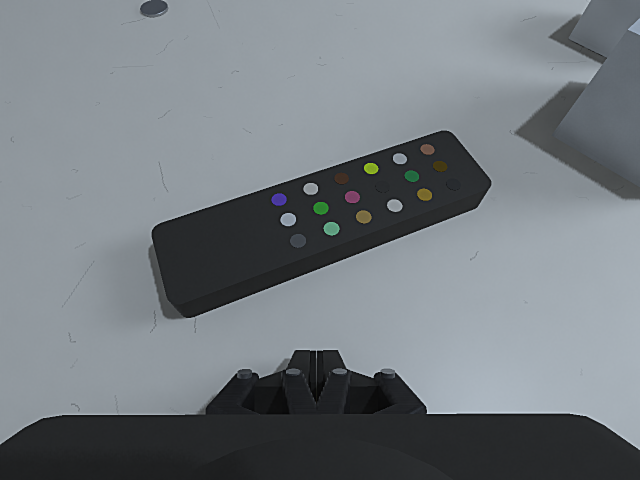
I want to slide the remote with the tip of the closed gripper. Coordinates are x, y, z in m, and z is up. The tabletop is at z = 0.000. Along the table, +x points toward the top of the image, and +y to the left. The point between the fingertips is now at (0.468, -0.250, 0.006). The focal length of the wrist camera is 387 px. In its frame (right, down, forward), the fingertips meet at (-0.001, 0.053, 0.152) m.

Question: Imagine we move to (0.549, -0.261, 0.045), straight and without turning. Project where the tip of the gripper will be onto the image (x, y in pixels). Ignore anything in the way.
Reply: (345, 149)

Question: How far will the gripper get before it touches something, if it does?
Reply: All the way

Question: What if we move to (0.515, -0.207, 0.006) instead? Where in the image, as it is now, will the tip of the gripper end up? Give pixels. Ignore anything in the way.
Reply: (221, 266)
